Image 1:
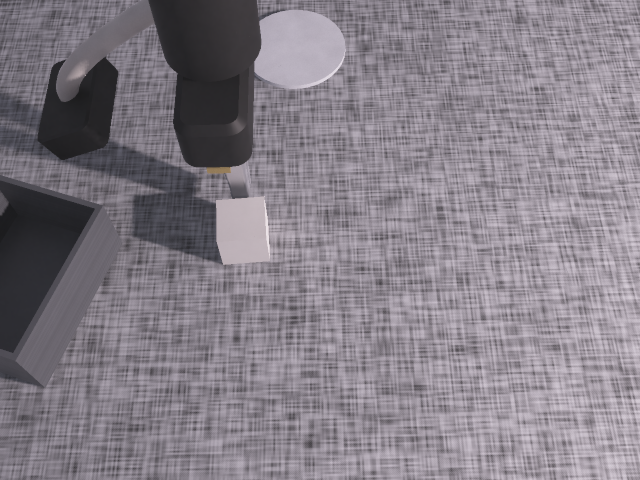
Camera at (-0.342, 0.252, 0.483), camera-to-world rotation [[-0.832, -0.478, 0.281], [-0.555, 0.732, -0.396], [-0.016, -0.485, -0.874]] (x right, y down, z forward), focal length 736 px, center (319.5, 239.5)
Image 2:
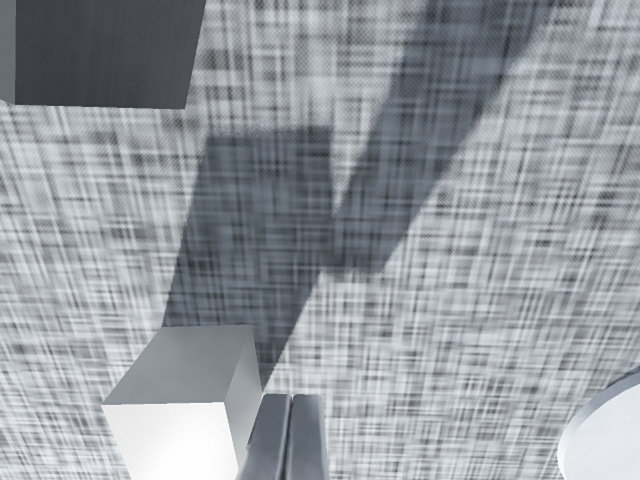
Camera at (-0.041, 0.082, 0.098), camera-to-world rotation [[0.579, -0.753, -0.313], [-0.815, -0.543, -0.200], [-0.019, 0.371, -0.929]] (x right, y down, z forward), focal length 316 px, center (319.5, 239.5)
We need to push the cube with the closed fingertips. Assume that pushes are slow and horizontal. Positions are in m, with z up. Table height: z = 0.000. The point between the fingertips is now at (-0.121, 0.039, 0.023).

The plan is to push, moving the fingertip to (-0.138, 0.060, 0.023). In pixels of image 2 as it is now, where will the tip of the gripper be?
(211, 412)

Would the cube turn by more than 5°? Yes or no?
No

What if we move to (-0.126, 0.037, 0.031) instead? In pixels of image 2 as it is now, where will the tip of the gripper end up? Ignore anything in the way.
(285, 443)
